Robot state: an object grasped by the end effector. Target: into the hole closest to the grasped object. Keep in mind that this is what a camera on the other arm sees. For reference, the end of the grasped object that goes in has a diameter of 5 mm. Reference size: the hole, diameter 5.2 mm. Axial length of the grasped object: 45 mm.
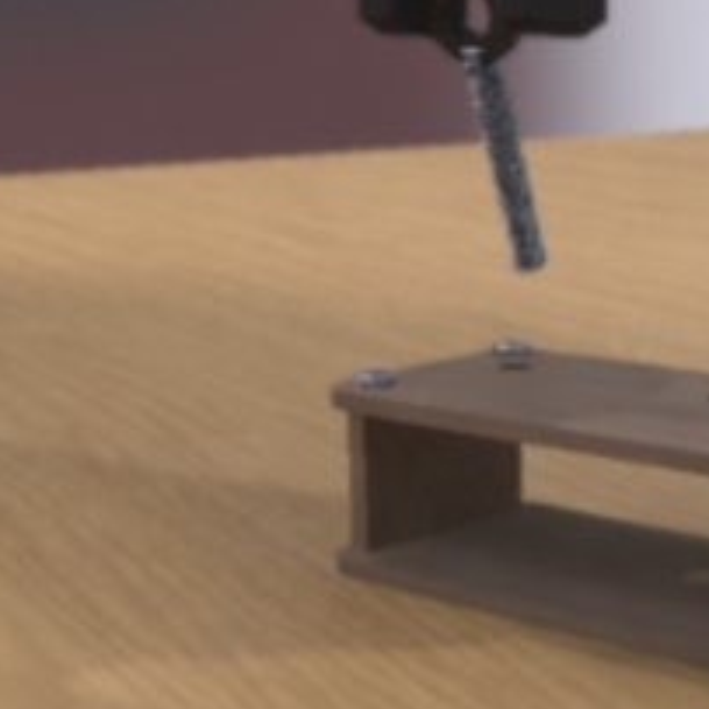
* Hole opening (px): (516, 367)
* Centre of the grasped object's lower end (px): (531, 266)
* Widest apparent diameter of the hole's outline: 38 px
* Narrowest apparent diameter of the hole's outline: 7 px
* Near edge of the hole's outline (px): (516, 370)
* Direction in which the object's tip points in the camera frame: [0.23, 0.87, 0.43]
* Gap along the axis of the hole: 13.0 mm
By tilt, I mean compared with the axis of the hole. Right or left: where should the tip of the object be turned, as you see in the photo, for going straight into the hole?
left
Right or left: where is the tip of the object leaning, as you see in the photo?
right
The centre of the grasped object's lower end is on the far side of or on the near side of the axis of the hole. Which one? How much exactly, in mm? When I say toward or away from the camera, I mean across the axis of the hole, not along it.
Can't tell exactly from this view: probably between 1.0 mm to the far side and 13.0 mm to the far side. I'd look again from closer, or from another side.
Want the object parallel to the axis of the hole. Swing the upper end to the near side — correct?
No
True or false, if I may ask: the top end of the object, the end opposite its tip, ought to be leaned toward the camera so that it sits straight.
False
